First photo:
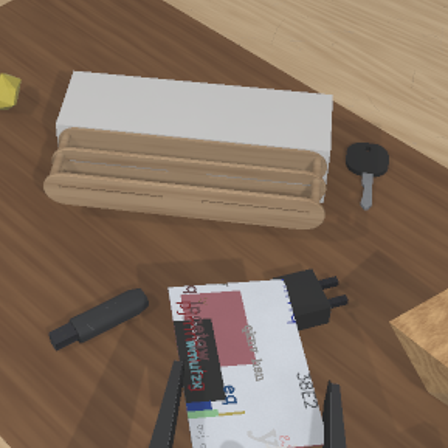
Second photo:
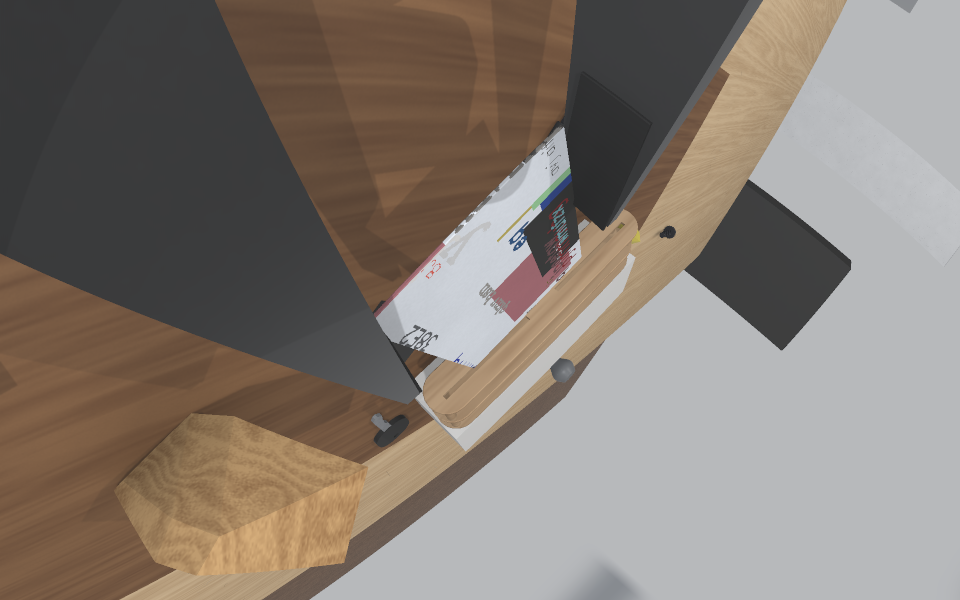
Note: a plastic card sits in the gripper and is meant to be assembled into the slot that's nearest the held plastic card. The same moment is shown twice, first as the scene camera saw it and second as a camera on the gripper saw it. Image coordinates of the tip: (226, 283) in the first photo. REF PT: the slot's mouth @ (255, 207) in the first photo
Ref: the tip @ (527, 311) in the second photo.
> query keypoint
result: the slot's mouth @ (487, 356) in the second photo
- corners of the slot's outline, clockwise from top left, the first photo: (201, 200), (309, 211), (309, 215), (201, 203)
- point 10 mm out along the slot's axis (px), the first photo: (253, 222)
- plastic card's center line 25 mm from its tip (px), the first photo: (235, 327)
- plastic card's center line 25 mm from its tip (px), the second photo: (516, 296)
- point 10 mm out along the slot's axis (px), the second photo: (485, 349)
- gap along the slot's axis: 64 mm
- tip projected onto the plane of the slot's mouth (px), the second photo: (526, 367)
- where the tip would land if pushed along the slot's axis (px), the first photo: (239, 183)
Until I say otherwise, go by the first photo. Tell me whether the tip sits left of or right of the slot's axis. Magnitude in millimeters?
10 mm left
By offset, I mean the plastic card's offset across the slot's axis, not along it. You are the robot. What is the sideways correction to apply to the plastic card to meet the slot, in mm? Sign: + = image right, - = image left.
+10 mm
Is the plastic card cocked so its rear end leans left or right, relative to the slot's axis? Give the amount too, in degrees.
15 degrees right
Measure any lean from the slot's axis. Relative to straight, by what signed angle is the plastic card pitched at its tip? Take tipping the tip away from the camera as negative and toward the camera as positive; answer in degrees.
-4°
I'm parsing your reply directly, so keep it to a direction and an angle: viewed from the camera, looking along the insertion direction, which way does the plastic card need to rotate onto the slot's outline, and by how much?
counterclockwise 2°
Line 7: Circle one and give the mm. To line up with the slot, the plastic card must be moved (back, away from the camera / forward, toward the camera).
Back, away from the camera, 17 mm
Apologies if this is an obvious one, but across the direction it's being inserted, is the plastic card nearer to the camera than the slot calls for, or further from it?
nearer
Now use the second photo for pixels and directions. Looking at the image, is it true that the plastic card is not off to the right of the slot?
No
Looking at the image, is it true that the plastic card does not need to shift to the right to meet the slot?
Yes
